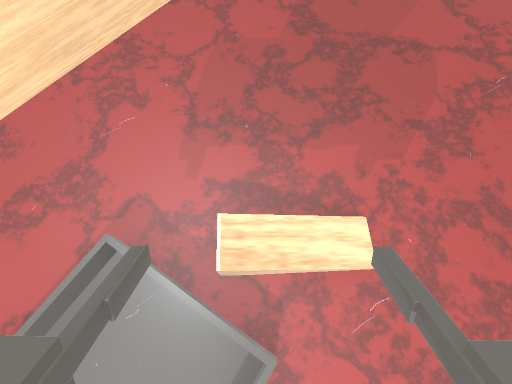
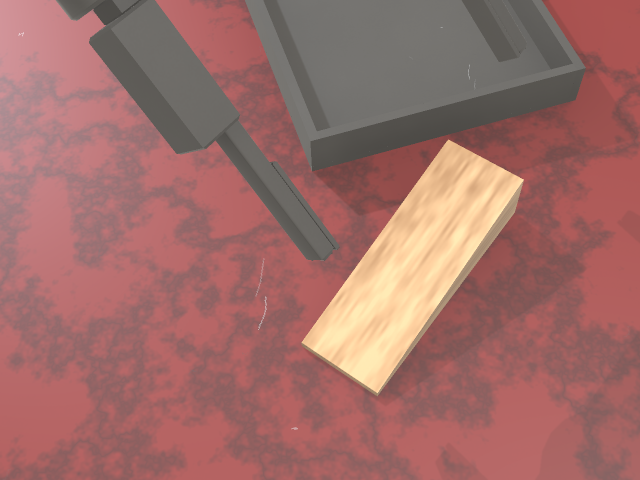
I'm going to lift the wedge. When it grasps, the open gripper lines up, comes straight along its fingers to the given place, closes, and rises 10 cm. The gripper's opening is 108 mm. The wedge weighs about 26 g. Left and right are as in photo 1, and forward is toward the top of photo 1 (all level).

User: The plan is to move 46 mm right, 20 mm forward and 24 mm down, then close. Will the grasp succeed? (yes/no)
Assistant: no

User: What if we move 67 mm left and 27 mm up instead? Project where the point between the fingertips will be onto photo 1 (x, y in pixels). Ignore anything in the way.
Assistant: (93, 241)

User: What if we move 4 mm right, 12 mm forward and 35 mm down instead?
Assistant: (266, 246)

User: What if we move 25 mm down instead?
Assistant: (260, 262)

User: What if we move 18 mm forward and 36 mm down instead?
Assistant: (260, 236)
